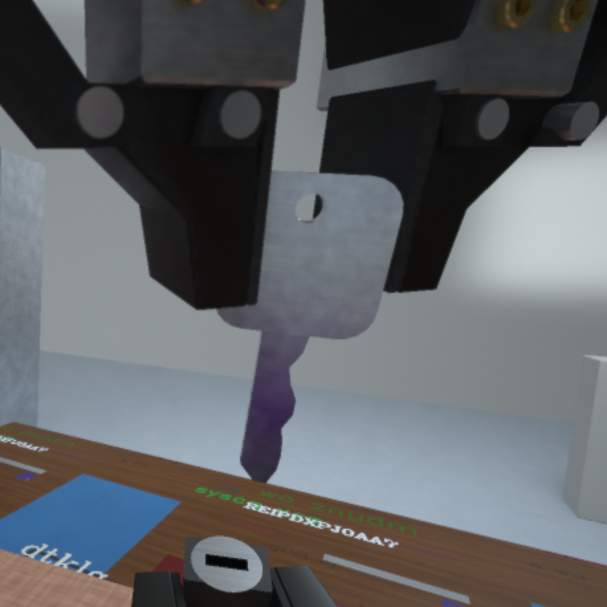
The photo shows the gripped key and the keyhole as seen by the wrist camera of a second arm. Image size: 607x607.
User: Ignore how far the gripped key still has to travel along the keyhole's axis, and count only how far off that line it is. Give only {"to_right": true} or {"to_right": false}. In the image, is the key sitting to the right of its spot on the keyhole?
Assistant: {"to_right": true}
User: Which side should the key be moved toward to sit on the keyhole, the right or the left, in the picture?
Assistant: left
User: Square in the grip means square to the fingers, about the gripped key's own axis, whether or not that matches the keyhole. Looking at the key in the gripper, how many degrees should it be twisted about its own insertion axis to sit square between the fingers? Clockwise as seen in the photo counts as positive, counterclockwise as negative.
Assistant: -28°
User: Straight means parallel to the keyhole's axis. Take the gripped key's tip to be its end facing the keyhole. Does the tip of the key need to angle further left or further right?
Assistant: Further right
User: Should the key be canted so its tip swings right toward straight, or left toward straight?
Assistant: Right
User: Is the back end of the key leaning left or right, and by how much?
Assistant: Right, 3°
